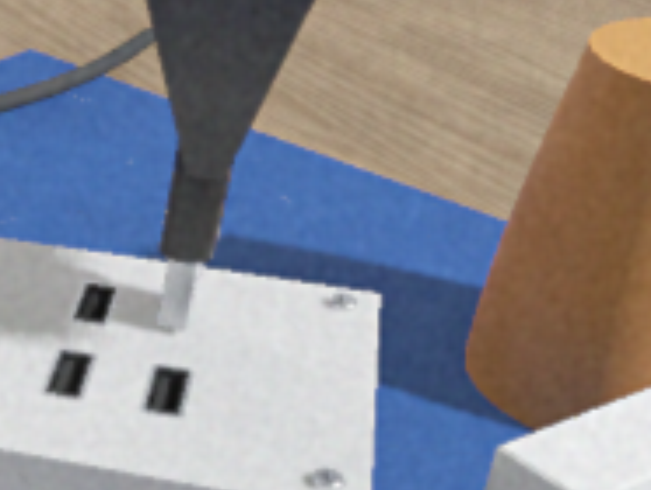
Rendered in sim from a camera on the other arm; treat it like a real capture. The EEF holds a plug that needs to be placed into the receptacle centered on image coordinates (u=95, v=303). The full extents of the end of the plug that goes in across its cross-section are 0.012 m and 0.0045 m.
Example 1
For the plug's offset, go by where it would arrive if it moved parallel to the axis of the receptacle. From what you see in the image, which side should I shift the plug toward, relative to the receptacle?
The left
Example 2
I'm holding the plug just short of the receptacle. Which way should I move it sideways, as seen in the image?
Left.
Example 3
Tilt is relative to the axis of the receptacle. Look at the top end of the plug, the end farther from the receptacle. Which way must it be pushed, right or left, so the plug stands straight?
Left
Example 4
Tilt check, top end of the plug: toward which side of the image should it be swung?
Left
